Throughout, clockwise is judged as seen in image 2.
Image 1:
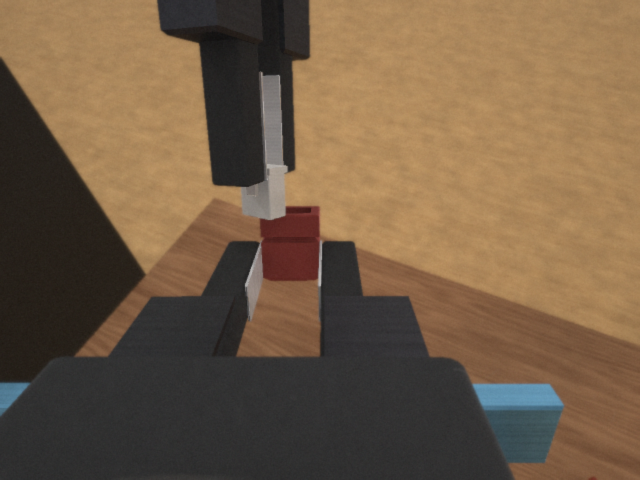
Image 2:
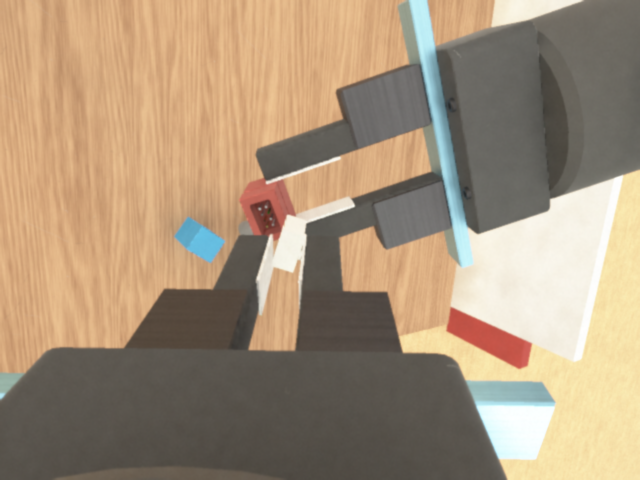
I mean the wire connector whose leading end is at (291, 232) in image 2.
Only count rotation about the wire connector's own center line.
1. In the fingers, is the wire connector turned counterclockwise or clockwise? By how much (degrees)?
clockwise, 18 degrees
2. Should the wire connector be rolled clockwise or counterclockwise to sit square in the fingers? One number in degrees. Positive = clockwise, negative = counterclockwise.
-18
